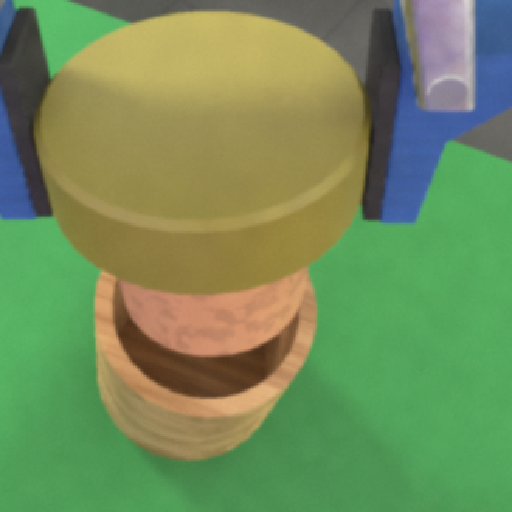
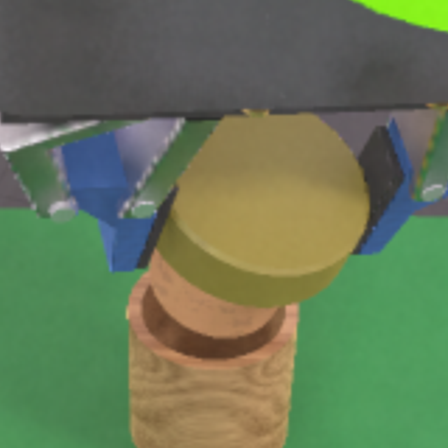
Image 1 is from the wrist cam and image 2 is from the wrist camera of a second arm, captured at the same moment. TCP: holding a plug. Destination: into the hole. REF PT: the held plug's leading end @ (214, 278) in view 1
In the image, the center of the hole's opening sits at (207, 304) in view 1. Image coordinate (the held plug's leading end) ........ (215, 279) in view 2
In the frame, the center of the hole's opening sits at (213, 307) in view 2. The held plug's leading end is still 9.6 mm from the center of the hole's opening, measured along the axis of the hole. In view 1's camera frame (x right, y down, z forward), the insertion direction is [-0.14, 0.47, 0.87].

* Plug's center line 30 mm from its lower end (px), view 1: (205, 140)
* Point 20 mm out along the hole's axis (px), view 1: (220, 258)
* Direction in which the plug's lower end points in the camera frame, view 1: [0.01, 0.71, 0.70]
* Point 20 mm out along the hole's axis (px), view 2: (216, 239)
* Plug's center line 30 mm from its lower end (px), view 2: (255, 198)
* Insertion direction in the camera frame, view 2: [-0.01, 0.69, 0.73]
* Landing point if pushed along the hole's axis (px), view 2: (214, 310)
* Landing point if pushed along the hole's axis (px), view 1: (208, 299)

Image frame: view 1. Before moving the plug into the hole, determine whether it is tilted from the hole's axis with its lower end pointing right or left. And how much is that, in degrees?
Right, 12.3 degrees

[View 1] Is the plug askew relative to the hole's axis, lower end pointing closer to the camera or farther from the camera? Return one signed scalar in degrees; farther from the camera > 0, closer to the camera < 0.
-14.7

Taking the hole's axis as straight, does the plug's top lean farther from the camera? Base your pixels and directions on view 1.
Yes

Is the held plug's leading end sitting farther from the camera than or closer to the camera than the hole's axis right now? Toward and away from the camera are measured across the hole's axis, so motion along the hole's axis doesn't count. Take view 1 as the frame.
Farther

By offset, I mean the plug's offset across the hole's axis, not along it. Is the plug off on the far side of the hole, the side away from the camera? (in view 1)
Yes
